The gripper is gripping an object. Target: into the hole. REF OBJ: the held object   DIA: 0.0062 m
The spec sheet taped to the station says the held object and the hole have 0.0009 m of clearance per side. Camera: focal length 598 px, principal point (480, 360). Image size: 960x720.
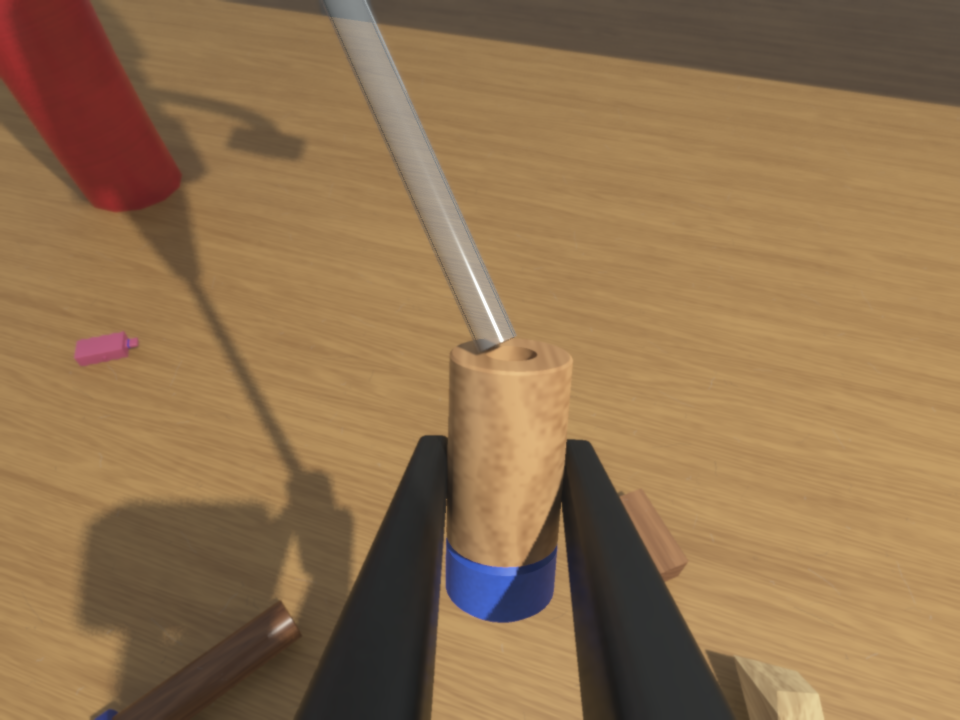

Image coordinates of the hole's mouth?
(510, 353)
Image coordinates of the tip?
(497, 344)
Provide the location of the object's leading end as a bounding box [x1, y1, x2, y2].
[478, 335, 516, 353]
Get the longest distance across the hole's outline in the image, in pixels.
53
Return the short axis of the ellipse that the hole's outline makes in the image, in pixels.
15
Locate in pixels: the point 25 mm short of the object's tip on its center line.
(428, 190)
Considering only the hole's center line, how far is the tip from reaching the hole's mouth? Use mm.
2 mm
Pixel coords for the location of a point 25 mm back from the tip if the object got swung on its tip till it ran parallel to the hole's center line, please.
(505, 166)
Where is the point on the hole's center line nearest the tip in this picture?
(511, 342)
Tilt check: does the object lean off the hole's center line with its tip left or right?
right
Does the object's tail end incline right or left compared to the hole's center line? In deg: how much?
26.8 degrees left
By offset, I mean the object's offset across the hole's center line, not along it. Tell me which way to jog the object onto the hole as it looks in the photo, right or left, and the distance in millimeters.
Right, 2 millimeters
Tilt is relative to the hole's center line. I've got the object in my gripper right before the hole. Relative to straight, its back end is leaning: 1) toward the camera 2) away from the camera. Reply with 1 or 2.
2
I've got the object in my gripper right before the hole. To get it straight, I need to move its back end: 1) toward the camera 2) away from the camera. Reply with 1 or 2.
1
